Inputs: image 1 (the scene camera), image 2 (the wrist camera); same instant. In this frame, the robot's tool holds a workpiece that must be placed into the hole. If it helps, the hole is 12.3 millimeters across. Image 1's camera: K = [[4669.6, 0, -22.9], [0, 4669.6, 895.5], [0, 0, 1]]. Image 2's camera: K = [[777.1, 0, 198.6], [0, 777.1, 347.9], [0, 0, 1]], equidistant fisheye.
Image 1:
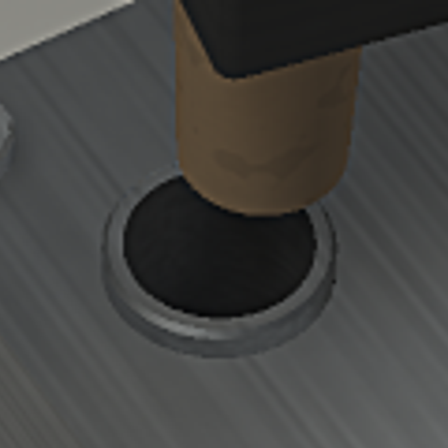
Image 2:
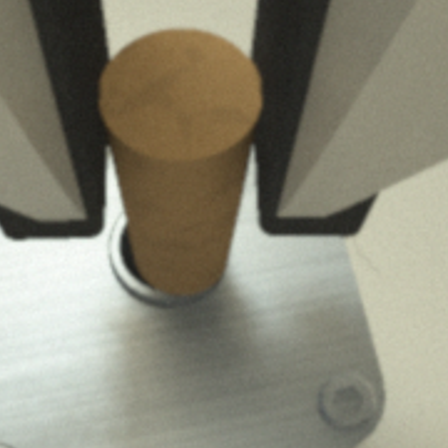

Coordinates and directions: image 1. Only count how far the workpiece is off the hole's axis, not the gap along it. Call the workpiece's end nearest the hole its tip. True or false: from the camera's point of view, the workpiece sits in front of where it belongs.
False
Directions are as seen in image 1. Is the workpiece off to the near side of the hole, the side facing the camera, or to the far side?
far
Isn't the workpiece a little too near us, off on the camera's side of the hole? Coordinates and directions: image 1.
No
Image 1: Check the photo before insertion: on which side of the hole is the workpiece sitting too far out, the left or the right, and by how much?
The right, 2.4 mm
